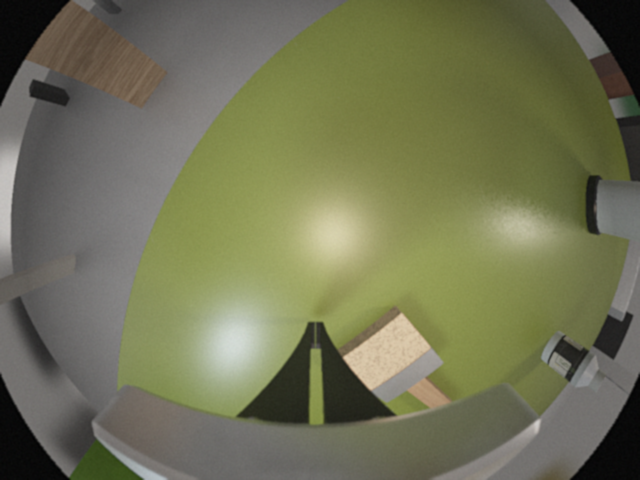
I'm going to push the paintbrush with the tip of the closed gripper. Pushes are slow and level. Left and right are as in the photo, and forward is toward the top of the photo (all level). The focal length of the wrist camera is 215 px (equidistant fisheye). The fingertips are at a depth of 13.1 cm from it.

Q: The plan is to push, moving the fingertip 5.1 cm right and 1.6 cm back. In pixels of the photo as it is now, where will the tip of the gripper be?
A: [388, 339]

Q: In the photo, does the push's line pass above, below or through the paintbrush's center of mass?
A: Above it

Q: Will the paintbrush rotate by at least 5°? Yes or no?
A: Yes

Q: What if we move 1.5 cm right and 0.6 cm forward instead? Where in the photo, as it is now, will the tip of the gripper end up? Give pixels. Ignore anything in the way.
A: [339, 315]

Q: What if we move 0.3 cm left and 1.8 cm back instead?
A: [310, 344]
